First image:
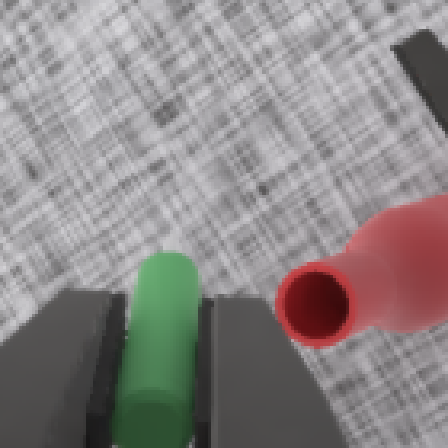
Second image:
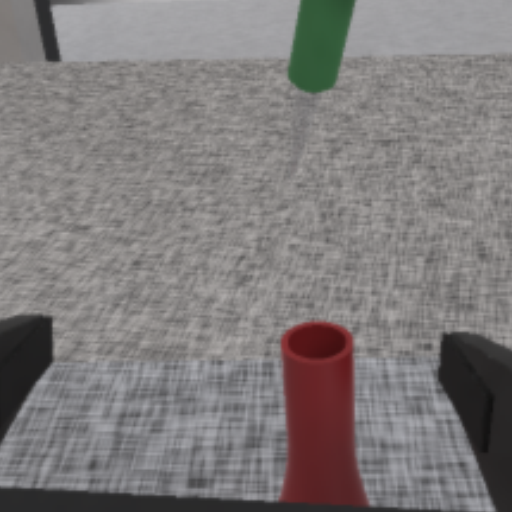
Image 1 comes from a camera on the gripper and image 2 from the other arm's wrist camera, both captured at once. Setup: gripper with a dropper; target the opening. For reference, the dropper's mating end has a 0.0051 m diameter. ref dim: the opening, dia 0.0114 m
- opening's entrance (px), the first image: x=316, y=305
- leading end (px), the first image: x=173, y=232
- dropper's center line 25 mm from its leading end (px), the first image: x=168, y=281
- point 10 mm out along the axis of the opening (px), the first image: x=296, y=313
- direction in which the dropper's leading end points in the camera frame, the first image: [0.06, -0.22, 0.97]
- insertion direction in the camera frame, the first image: [0.42, -0.04, 0.91]
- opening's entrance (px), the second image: x=316, y=341
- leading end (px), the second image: x=290, y=178
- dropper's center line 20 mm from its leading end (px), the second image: x=307, y=99
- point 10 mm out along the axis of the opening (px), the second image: x=315, y=298
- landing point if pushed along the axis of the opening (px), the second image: x=296, y=290
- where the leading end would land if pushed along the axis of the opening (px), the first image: x=236, y=220
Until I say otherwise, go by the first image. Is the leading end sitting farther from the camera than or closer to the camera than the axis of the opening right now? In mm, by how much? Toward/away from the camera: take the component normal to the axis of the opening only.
9.4 mm farther
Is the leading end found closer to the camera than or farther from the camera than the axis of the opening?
farther
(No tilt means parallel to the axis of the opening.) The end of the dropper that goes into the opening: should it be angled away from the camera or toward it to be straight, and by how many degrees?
Toward the camera, 17.6°
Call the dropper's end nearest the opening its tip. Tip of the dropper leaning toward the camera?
No
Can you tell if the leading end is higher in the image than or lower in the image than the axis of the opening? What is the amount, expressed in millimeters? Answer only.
17.2 mm higher
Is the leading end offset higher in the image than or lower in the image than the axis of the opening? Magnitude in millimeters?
17.2 mm higher
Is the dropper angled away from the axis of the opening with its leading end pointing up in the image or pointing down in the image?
up
